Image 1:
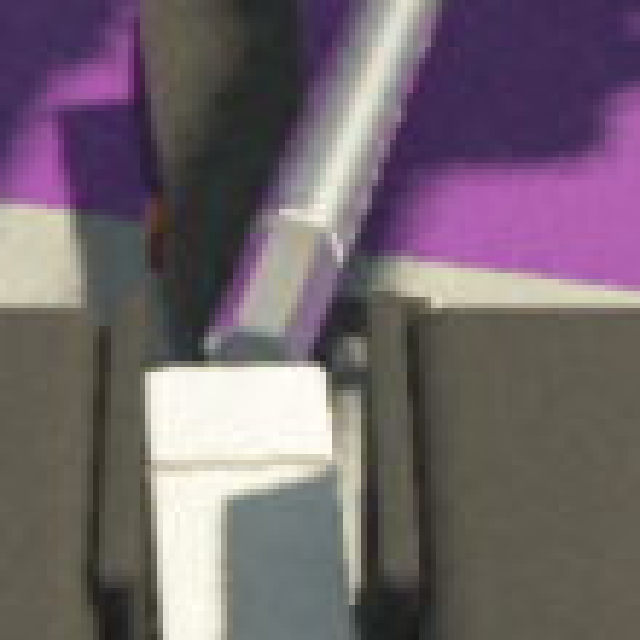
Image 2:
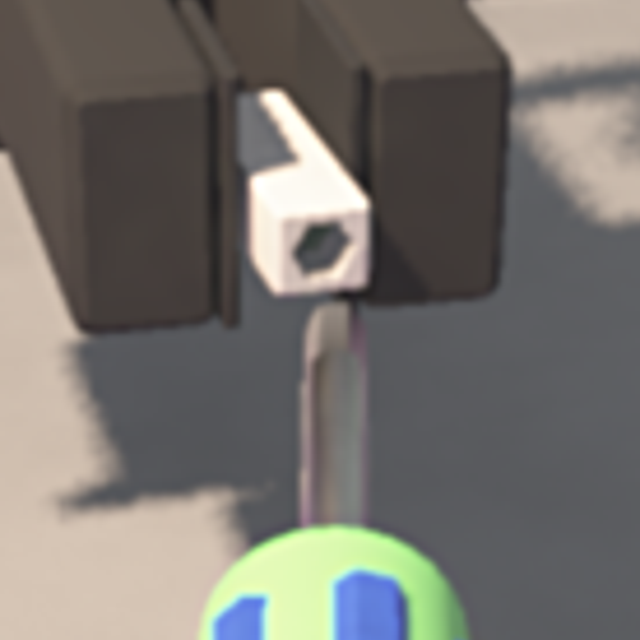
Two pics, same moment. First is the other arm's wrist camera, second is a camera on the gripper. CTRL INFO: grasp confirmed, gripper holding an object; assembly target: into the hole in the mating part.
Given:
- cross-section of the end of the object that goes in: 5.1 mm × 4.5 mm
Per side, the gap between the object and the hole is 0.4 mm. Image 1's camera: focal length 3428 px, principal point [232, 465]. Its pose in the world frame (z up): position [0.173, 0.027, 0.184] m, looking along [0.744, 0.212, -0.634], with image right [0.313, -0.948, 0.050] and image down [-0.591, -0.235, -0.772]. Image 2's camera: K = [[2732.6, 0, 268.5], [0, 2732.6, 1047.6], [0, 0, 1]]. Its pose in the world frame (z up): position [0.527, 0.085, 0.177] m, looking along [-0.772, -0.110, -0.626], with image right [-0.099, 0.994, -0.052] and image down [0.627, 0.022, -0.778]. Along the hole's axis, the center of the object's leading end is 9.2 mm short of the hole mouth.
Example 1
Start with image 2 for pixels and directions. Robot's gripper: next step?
Tilt the object's rear end 17° to the right, pivoting on its tip. Twist it 8° clockwise, as seen from its rear end. Move the object 1.6 mm to the right and 2.9 mm toward the top of the picture. Then guide it straight in.
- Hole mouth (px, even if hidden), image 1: [232, 428]
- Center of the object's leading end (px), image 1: [251, 363]
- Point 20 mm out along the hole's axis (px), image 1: [209, 198]
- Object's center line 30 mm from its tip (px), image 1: [374, 57]
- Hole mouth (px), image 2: [323, 250]
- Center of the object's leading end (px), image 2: [336, 327]
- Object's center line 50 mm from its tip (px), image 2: [334, 621]
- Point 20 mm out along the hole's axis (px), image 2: [393, 346]
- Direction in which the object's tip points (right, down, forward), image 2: [0.02, -0.63, 0.78]
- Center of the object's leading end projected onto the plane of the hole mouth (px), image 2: [305, 284]
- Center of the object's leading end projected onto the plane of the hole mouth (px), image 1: [263, 474]
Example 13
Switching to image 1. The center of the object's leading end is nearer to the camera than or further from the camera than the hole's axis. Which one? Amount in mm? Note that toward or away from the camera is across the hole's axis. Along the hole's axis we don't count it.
Further, 3.0 mm
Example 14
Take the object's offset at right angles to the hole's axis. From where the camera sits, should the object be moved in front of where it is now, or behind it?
in front
